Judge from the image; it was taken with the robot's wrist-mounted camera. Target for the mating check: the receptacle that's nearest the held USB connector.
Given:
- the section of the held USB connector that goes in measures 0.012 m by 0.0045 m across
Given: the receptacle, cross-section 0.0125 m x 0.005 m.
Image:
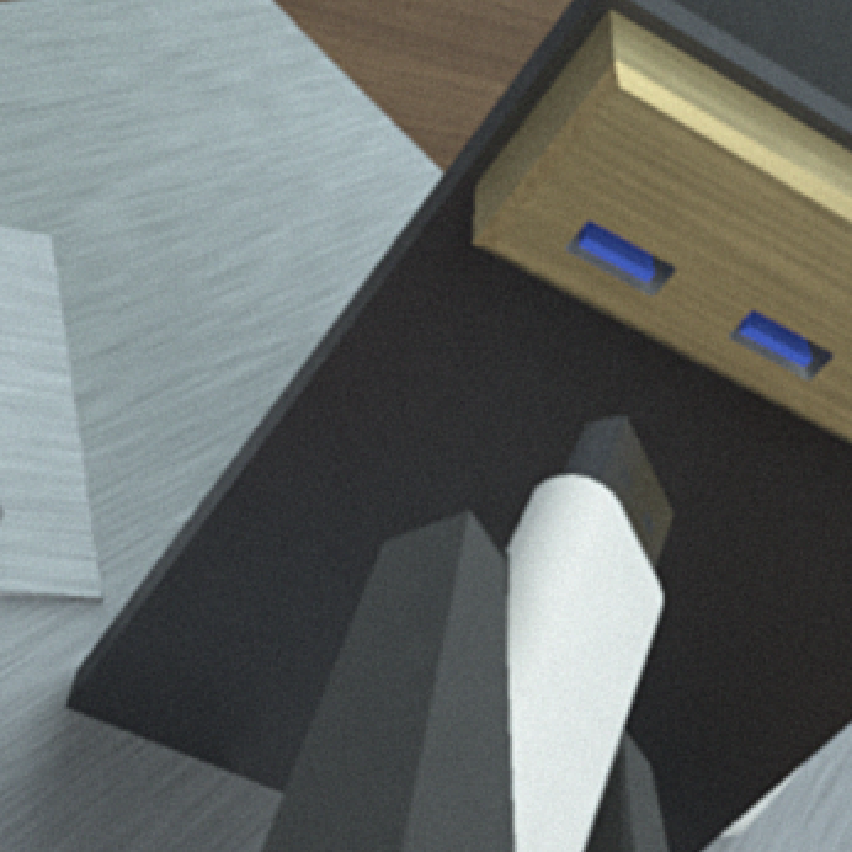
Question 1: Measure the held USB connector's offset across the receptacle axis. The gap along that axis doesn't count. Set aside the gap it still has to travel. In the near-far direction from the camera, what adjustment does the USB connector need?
Move it nearer the camera.
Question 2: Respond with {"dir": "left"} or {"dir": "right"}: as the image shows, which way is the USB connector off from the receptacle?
{"dir": "left"}
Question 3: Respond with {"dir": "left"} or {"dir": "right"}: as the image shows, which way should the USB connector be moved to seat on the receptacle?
{"dir": "right"}
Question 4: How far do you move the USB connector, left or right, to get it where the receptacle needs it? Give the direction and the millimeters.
1 mm right
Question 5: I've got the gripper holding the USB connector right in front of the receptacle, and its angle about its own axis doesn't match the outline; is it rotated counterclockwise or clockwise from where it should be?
It's rotated 30° clockwise from where it should be.
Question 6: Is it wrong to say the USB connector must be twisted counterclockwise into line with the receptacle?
No
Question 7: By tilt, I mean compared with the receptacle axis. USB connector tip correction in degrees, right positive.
-16
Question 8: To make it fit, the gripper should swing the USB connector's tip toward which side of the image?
Left
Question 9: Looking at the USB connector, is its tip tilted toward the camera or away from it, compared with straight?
away
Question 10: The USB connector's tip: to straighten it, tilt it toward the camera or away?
Toward, by 7°.
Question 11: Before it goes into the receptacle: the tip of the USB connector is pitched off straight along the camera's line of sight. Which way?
Away from the lens
